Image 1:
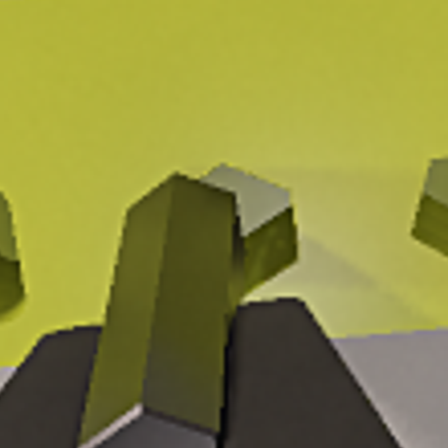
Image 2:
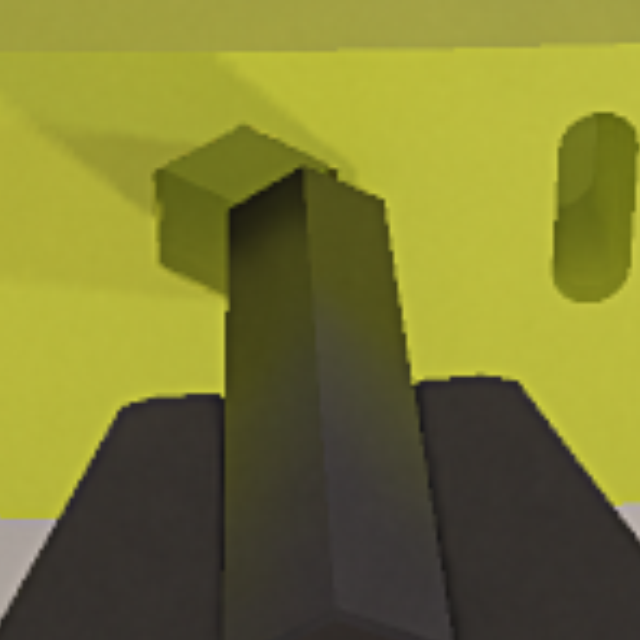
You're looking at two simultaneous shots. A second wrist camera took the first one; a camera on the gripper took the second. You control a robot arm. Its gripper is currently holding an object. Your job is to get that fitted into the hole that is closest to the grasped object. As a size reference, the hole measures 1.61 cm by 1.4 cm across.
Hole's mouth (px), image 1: x=231, y=232
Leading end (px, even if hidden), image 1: x=186, y=228
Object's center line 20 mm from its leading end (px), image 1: x=176, y=307
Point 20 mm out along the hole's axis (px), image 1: x=226, y=311
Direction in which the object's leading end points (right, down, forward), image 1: [0.00, -0.44, 0.90]
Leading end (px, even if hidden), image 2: x=308, y=241
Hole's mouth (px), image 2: x=246, y=219
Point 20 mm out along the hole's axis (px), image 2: x=247, y=356
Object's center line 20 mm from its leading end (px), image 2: x=318, y=381
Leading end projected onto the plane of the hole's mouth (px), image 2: x=307, y=234
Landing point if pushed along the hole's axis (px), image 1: x=187, y=224

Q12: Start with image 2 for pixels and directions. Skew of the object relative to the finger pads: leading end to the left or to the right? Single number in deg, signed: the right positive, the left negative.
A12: 0

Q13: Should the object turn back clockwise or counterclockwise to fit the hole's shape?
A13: clockwise

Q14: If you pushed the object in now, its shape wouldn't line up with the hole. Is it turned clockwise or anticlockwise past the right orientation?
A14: It's turned anticlockwise past it.

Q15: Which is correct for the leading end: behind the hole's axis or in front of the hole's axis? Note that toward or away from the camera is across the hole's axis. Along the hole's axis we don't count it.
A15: Behind

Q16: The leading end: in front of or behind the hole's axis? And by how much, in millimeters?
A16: 1.6 mm behind

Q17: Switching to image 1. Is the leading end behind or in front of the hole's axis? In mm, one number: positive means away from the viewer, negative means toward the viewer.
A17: -0.4
